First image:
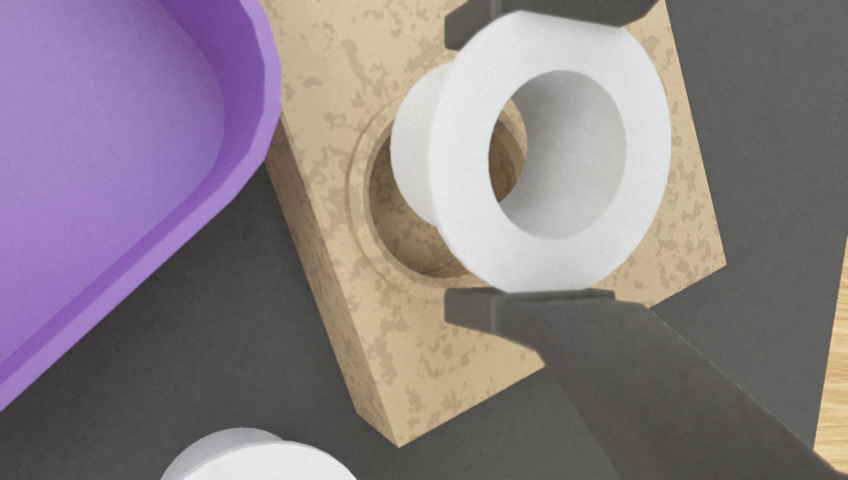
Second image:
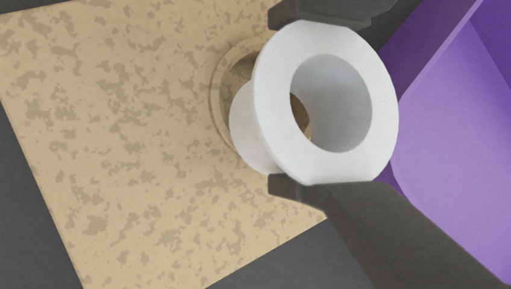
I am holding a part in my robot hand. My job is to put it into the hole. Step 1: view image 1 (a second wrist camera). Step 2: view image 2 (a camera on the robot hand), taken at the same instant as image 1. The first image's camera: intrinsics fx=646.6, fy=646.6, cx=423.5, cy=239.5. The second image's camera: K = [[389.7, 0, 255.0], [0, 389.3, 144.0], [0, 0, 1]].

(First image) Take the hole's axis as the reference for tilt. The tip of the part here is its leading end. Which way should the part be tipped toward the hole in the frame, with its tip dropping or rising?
dropping
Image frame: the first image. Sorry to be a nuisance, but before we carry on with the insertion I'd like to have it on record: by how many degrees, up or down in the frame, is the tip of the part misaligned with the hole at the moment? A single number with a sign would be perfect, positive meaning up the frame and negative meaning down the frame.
+7°
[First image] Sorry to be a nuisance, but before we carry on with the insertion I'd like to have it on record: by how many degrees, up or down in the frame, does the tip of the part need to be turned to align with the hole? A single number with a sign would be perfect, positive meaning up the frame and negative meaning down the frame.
-7°
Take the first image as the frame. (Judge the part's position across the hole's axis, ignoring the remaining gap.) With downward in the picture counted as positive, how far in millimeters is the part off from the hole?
-8.6 mm
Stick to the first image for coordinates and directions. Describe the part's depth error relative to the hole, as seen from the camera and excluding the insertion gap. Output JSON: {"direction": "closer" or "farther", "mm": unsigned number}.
{"direction": "farther", "mm": 2.5}
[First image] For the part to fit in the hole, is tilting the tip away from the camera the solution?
No
